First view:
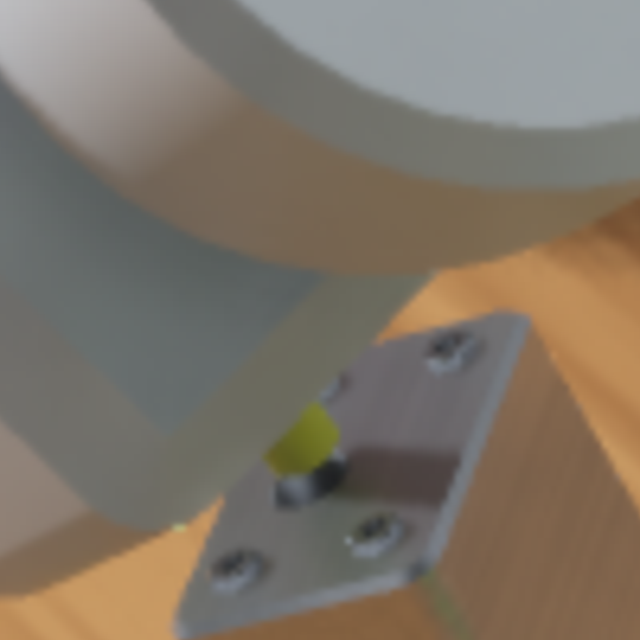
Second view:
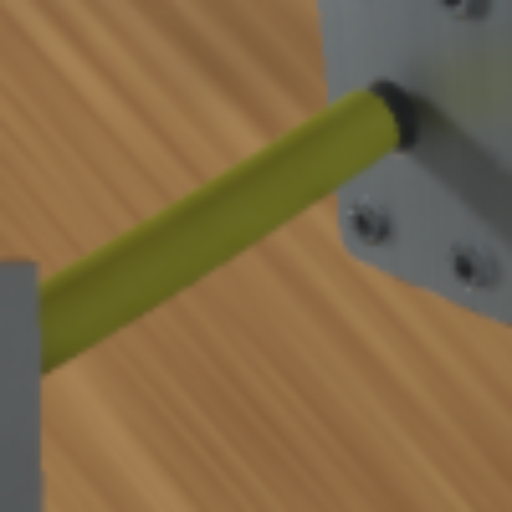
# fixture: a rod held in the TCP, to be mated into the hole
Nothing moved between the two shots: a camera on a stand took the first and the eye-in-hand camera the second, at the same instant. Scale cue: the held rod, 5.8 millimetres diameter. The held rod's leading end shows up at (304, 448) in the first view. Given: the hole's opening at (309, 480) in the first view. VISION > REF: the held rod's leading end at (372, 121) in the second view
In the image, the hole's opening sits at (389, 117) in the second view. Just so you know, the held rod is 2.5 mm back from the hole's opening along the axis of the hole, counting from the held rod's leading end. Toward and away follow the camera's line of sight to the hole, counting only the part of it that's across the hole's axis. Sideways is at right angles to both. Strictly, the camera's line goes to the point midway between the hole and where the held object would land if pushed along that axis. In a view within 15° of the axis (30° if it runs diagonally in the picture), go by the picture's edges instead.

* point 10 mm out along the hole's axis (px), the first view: (249, 380)
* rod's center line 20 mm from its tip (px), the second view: (175, 247)
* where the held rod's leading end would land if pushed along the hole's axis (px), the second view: (394, 111)
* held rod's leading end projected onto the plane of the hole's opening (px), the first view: (319, 473)
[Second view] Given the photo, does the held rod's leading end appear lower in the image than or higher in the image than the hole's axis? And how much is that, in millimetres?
0.3 mm higher
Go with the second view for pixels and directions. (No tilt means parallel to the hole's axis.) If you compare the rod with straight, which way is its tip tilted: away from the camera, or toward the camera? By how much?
Toward the camera, 5 degrees
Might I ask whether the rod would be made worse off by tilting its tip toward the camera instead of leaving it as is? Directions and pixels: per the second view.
Yes
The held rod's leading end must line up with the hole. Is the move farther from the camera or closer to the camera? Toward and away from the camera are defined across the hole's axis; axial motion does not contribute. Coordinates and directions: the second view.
farther
